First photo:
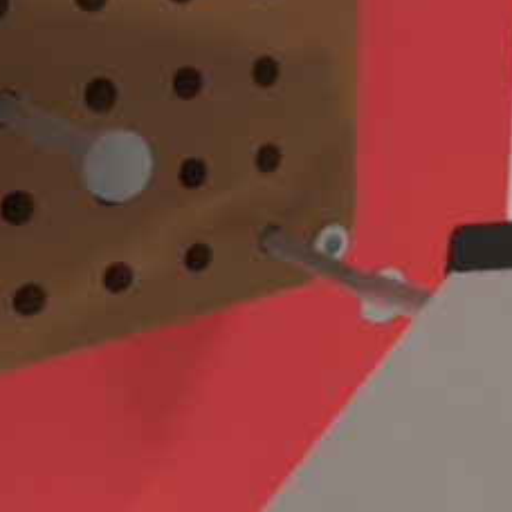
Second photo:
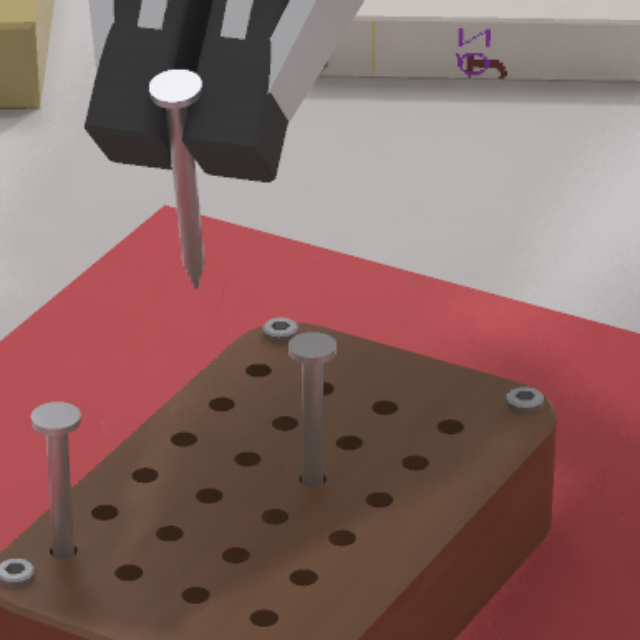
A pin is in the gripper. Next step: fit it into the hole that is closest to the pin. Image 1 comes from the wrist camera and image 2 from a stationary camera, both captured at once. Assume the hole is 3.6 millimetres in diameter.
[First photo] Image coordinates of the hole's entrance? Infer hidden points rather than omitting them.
(109, 189)
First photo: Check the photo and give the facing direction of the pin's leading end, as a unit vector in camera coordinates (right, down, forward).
[-0.83, -0.28, 0.47]
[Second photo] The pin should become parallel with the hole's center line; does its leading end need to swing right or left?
left
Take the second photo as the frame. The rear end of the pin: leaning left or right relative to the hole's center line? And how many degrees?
left, 3°
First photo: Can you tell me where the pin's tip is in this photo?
(333, 276)
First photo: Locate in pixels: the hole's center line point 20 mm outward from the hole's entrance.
(220, 248)
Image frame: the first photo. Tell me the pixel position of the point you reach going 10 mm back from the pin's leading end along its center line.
(422, 304)
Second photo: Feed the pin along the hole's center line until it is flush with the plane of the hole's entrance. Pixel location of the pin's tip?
(202, 509)
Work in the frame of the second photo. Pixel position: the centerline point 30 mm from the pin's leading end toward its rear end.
(176, 92)
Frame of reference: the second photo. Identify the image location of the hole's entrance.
(209, 495)
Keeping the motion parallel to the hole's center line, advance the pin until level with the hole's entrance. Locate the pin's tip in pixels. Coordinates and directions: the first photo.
(136, 177)
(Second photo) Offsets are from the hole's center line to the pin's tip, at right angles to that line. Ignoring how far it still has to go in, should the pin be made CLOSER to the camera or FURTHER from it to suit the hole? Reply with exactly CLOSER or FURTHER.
FURTHER
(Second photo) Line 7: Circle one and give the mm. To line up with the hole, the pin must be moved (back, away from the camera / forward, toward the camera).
Back, away from the camera, 3.0 mm
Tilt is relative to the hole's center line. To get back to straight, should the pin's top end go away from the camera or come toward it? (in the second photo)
Away
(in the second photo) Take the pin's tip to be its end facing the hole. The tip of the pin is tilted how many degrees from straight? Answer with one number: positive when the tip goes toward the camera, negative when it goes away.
-10°
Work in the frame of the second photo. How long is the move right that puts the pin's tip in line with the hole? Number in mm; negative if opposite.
1.0
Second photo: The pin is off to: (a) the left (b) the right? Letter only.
a
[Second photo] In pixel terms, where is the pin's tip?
(196, 288)
